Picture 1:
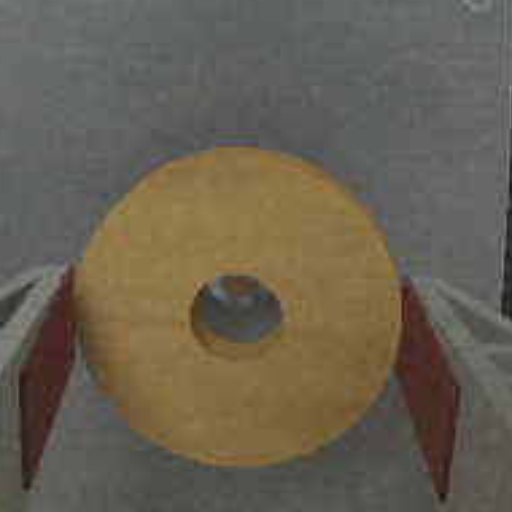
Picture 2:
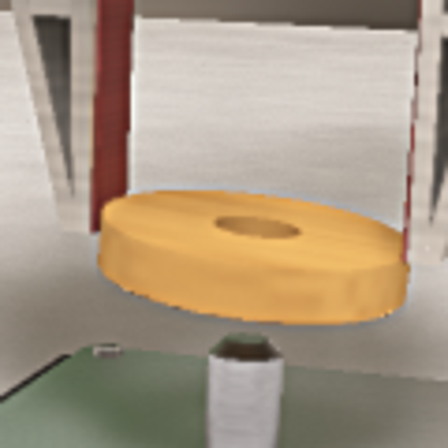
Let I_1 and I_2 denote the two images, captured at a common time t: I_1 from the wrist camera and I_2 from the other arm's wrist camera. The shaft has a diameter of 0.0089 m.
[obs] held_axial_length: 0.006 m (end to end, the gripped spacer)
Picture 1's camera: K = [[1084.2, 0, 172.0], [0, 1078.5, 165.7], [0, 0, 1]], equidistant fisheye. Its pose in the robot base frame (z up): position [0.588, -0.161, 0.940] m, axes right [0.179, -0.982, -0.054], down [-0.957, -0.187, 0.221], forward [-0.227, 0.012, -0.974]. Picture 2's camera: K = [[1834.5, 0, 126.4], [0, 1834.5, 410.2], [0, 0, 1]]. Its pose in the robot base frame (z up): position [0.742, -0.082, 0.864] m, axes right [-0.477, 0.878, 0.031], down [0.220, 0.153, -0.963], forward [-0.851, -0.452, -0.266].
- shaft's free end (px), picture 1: (240, 277)
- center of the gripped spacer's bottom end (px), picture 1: (240, 301)
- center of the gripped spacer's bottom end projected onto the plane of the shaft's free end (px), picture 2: (247, 337)
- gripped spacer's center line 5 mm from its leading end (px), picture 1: (237, 315)
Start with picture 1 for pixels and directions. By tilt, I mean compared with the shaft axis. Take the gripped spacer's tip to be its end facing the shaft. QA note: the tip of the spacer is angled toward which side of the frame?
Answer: Right
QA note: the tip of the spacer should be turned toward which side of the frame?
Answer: Left
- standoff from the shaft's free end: 7.1 mm
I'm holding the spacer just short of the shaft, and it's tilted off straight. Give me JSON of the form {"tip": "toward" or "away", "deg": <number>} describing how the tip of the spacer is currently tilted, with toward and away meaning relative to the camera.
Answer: {"tip": "away", "deg": 3}
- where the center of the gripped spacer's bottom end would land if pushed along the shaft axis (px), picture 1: (240, 282)
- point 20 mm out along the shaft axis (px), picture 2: (254, 171)
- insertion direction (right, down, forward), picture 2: [-0.03, 0.96, 0.27]
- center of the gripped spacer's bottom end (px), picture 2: (250, 279)
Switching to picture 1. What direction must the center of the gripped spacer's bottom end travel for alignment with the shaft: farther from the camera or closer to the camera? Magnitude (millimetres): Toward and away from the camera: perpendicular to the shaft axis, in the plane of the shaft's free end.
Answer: closer, 0.6 mm
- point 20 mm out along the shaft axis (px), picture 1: (241, 338)
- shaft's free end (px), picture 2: (246, 338)
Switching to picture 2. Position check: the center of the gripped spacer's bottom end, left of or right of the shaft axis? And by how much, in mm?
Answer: right, 0.1 mm
